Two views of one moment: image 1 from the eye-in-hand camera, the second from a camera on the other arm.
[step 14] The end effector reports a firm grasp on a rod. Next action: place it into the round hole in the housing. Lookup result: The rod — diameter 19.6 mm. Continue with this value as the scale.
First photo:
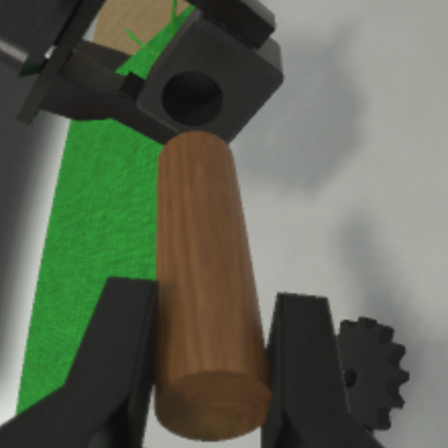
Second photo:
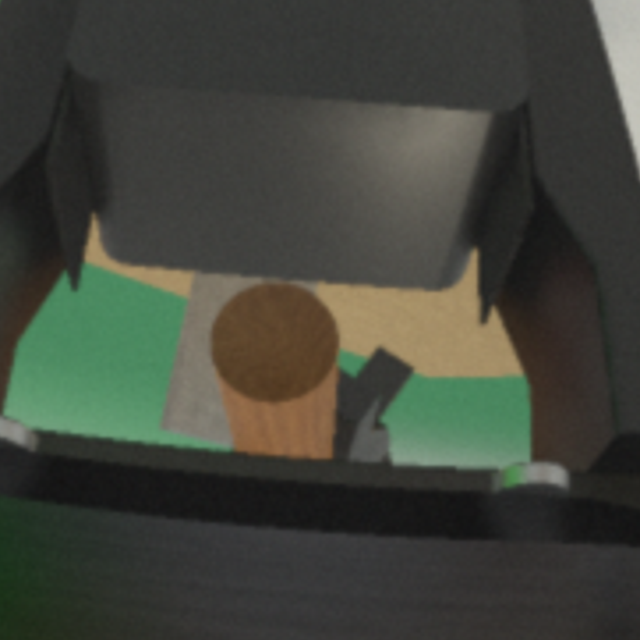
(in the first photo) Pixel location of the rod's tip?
(196, 164)
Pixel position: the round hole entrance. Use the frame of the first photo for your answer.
(192, 99)
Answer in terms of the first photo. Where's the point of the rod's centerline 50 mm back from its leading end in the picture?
(206, 297)
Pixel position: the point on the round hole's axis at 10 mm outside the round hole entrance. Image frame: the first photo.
(189, 112)
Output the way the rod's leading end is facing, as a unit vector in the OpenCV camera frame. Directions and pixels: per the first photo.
[-0.01, -0.75, 0.66]
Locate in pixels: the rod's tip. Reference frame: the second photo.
(274, 341)
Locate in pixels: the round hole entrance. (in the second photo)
(245, 176)
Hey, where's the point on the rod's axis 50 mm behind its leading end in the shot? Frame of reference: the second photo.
(282, 430)
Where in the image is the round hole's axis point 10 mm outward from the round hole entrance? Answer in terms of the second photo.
(244, 224)
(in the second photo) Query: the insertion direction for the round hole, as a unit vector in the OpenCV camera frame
[0.00, -0.65, -0.76]
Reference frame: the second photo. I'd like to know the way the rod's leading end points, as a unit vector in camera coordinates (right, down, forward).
[-0.07, -0.56, -0.82]
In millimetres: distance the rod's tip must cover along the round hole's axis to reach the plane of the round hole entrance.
46.6 mm
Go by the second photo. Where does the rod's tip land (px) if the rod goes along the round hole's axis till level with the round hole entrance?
(289, 157)
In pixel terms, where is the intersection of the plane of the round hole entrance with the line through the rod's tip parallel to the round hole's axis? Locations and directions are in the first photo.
(208, 93)
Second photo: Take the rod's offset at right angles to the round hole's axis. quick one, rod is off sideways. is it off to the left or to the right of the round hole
to the right
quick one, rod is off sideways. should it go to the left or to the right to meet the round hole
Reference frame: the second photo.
to the left
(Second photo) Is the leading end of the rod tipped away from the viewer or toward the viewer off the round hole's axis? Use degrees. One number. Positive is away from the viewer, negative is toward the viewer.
-6
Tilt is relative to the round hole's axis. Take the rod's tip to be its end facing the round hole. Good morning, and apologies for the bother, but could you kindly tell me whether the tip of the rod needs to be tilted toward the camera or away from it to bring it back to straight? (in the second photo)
Away
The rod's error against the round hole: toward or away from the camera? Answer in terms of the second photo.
Away
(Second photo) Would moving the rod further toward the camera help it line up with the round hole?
Yes
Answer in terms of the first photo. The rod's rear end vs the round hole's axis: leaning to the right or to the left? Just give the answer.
right
